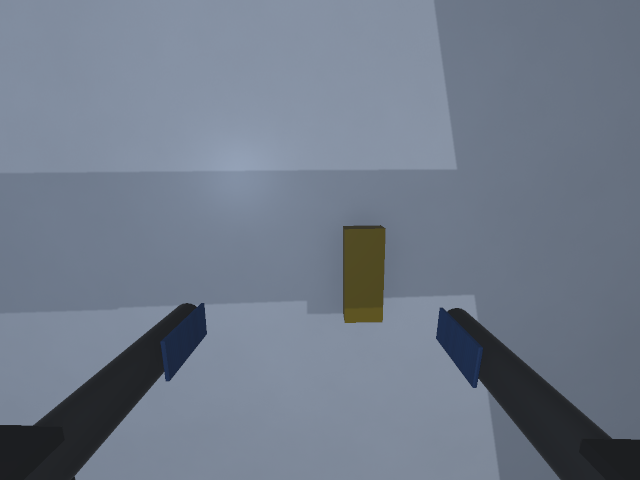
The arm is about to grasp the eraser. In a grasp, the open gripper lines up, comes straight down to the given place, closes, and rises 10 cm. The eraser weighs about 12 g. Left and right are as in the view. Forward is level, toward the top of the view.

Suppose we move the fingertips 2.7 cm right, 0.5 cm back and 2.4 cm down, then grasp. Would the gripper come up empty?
Yes

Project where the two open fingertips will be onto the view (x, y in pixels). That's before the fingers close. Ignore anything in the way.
(275, 304) and (466, 308)
